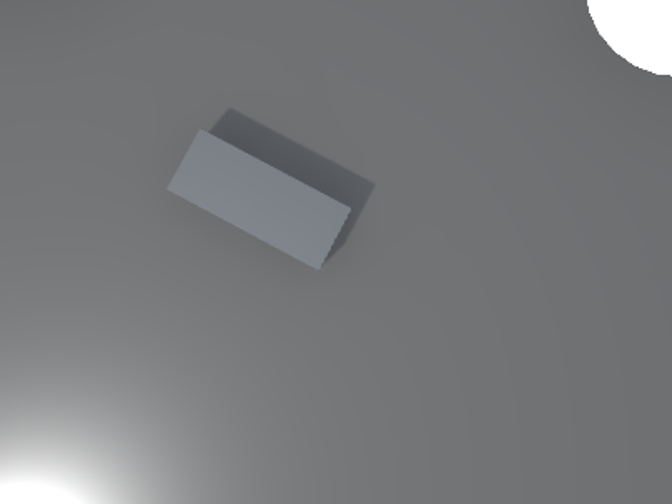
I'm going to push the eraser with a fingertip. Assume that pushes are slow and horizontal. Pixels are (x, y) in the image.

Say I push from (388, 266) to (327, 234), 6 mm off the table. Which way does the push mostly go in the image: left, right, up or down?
left

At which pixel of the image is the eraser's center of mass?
(261, 199)

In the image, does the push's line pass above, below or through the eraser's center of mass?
Through it

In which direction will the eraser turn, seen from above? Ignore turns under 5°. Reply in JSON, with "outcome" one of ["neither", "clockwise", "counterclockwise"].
{"outcome": "neither"}
